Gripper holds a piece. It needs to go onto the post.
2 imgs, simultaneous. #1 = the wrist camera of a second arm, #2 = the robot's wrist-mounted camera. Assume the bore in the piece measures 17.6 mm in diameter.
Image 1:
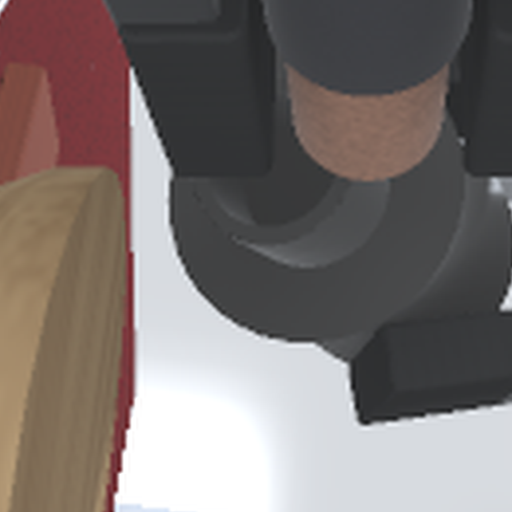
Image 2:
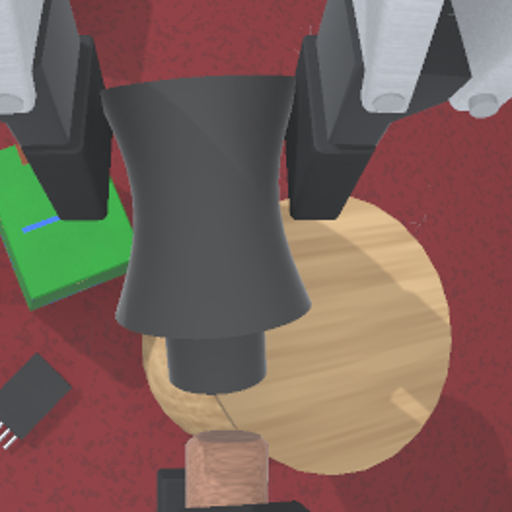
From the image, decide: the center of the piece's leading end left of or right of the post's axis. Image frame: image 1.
Left
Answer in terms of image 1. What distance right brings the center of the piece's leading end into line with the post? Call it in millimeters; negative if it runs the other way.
12
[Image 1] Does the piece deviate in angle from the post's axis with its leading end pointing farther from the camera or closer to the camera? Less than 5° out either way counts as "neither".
Closer
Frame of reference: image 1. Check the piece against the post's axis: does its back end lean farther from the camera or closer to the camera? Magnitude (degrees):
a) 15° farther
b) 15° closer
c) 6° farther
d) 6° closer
c
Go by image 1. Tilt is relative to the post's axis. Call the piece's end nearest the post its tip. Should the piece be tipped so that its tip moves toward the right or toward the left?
Its tip should move toward the right.
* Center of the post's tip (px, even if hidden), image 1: [367, 116]
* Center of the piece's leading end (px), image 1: [271, 158]
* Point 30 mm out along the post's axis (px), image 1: [367, 206]
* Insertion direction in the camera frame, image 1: [0.00, -0.33, -0.95]
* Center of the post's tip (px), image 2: [227, 436]
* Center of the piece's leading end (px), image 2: [217, 375]
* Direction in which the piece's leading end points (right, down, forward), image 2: [0.07, 0.98, 0.17]
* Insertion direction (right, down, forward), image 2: [-0.01, 0.99, -0.11]
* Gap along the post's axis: 12 mm
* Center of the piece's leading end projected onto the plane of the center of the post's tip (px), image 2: [217, 425]
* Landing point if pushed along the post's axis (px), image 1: [264, 119]
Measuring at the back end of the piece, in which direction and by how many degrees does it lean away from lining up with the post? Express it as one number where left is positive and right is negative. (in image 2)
+4°
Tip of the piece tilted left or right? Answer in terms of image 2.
Right
